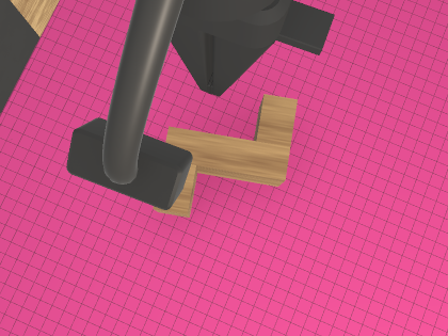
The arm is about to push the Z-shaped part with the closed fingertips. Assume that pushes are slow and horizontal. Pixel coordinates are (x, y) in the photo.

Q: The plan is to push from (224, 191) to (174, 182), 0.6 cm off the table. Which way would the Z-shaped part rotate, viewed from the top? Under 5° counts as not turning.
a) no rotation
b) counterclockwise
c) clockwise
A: c
